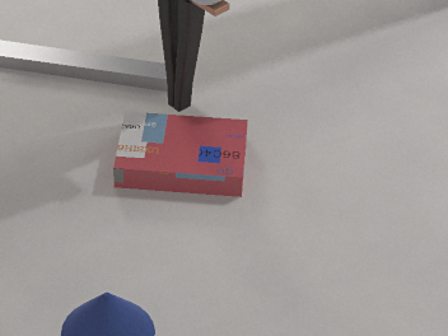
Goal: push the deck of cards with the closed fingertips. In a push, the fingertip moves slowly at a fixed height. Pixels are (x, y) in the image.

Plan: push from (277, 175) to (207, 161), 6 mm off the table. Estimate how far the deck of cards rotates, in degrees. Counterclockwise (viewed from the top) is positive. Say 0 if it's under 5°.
0
